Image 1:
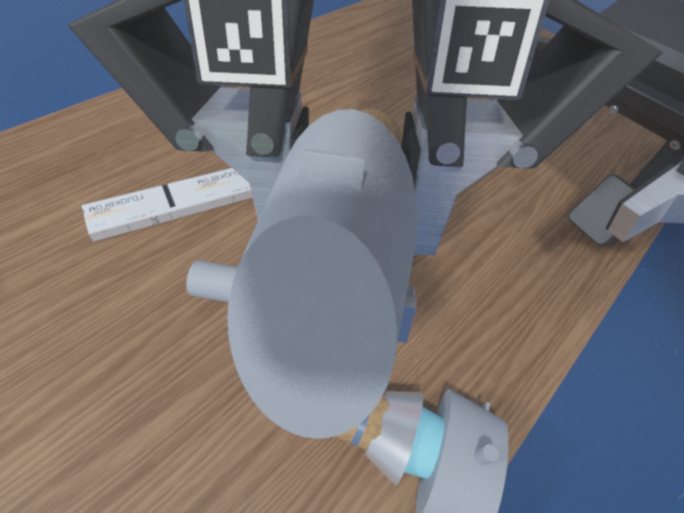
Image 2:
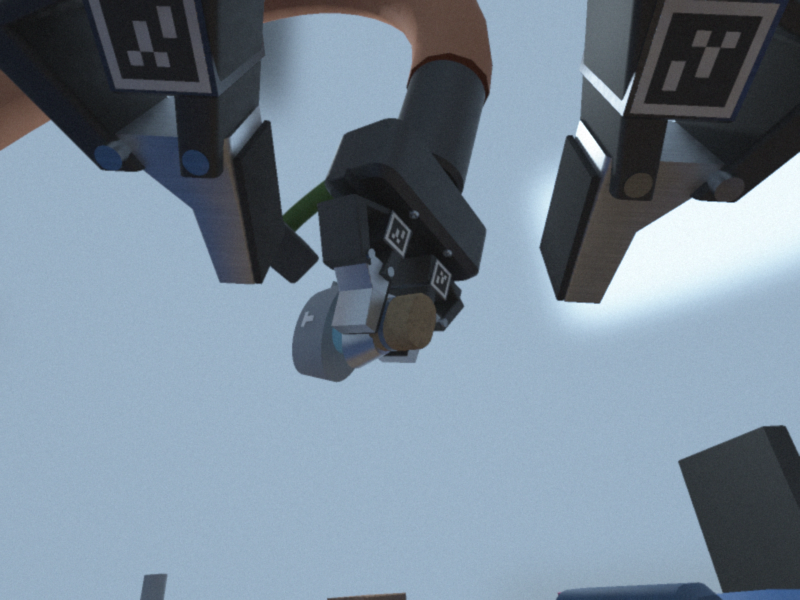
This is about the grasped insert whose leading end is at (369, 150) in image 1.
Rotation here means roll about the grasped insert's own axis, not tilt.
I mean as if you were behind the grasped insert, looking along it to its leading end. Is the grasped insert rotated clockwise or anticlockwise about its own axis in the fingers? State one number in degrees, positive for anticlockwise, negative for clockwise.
-3

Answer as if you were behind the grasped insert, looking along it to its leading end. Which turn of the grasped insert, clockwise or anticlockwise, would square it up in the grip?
Anticlockwise
